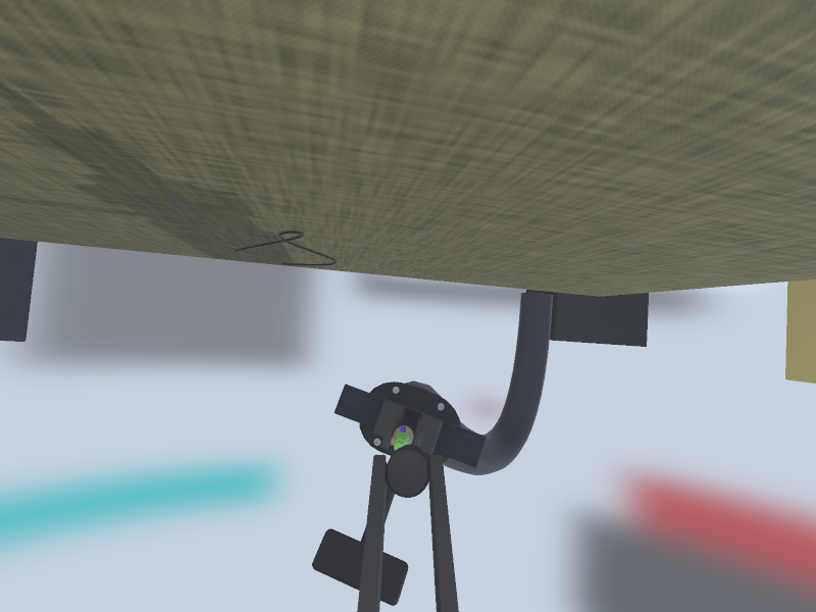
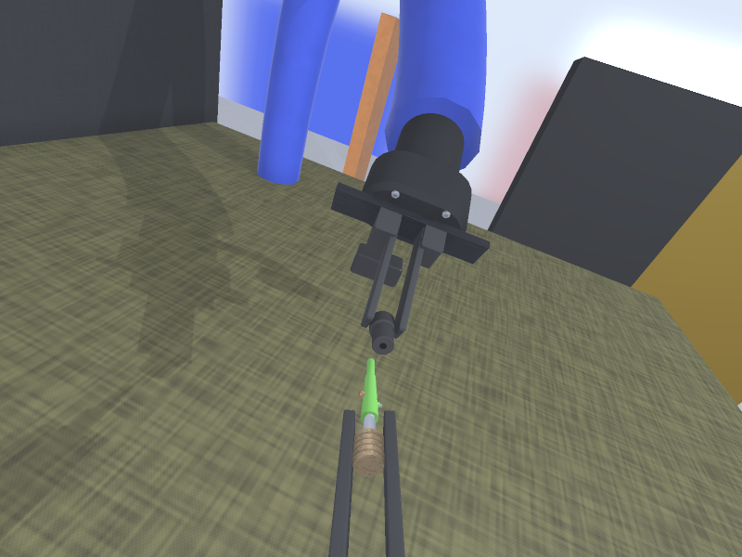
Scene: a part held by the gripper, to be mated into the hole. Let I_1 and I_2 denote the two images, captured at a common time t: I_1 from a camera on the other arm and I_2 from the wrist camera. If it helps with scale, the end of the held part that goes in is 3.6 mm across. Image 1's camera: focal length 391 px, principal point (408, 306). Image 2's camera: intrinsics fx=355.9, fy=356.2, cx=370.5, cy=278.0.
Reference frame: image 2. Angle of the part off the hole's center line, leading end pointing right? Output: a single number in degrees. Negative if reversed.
0
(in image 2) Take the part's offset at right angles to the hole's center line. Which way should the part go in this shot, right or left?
It should go right.
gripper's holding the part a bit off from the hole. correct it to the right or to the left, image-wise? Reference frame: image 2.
to the right
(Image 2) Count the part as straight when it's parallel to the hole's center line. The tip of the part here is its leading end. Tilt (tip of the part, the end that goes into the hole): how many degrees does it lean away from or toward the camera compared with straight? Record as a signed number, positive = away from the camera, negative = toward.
3°
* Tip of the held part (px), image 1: (398, 447)
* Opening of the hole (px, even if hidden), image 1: (410, 459)
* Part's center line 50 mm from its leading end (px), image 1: (403, 437)
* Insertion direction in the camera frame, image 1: [-0.05, -0.20, -0.98]
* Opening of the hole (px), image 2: (383, 346)
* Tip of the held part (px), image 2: (370, 361)
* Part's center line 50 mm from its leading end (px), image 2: (368, 445)
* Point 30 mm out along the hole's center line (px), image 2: (384, 387)
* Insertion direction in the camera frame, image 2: [0.01, -0.42, 0.91]
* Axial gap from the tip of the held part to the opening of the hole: 11.6 mm
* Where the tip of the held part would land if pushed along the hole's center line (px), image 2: (371, 346)
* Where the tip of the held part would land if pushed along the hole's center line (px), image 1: (396, 452)
